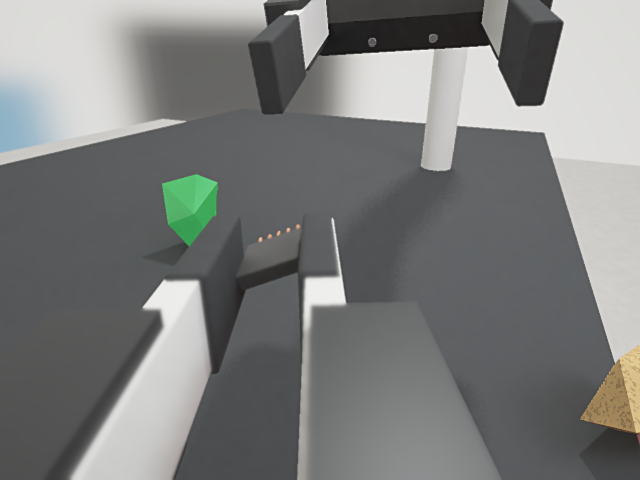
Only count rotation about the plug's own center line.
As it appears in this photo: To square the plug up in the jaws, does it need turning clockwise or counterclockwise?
Clockwise

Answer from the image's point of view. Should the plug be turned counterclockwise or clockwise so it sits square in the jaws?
Clockwise
